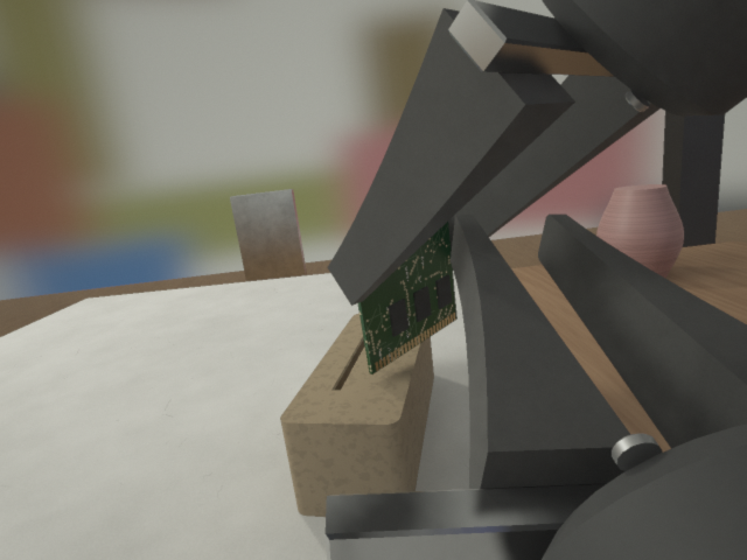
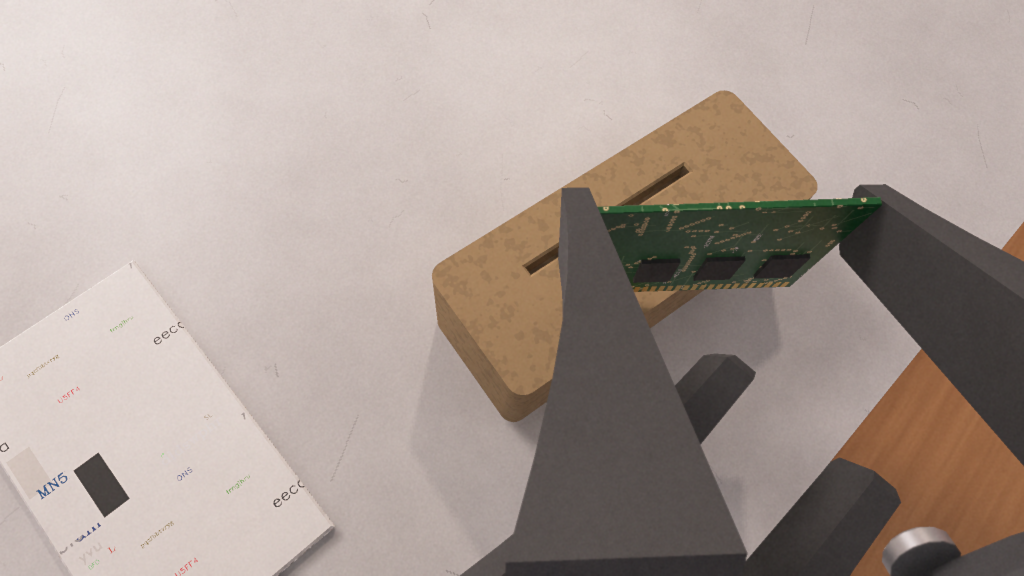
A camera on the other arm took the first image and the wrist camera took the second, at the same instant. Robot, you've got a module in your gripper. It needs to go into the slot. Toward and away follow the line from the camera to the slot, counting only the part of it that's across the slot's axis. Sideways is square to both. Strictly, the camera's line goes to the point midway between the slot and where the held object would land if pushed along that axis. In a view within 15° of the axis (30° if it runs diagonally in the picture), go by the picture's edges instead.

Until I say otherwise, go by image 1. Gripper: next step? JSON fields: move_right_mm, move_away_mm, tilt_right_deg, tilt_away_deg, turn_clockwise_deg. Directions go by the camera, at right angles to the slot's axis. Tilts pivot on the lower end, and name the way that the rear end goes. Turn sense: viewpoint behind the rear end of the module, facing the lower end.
{"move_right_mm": -25.8, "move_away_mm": 5.6, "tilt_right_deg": 2, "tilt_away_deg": 4, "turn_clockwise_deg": -34}
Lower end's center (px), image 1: (417, 344)
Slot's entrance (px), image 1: (355, 356)
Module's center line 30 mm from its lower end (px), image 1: (408, 273)
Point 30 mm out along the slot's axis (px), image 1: (345, 287)
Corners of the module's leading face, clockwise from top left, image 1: (370, 373), (453, 319), (456, 320), (373, 374)
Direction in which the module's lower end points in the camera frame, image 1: [0.14, 0.94, 0.32]
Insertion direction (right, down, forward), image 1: [0.12, 0.96, 0.25]
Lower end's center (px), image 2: (682, 287)
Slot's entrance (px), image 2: (610, 217)
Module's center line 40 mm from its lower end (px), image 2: (728, 219)
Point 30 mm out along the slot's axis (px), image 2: (636, 155)
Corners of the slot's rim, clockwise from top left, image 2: (525, 266), (684, 164), (690, 171), (531, 274)
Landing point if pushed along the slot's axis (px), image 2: (676, 294)
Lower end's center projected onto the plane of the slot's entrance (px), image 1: (418, 355)

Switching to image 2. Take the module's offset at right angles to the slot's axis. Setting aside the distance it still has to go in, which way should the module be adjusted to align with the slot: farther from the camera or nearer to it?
Farther
